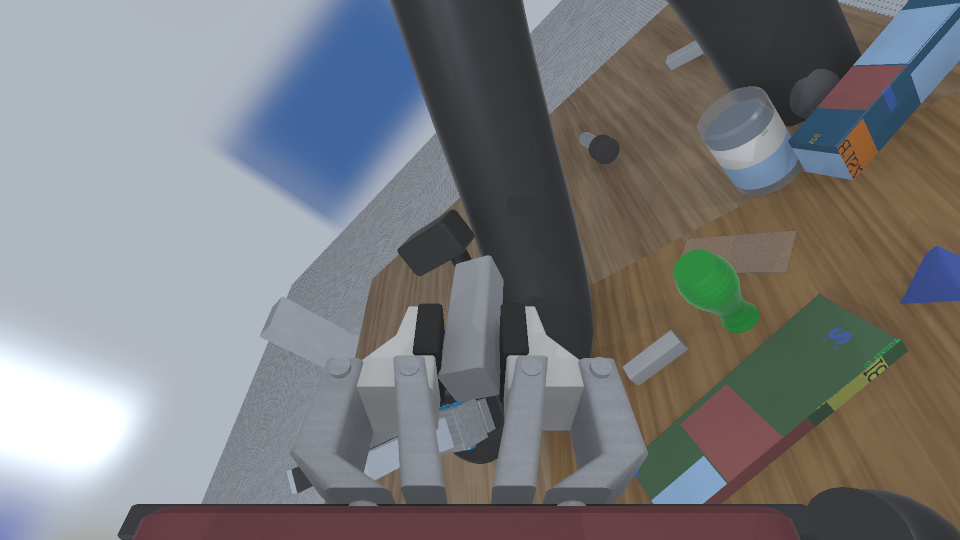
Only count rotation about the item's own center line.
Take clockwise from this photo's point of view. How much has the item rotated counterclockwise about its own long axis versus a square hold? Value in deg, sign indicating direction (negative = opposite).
22
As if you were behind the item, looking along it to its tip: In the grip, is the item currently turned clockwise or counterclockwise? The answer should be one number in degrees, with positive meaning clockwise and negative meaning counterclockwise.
-22
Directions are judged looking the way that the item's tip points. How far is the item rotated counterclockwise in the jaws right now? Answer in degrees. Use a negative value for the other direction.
22
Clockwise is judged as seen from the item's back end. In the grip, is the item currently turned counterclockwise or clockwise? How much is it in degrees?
22 degrees counterclockwise
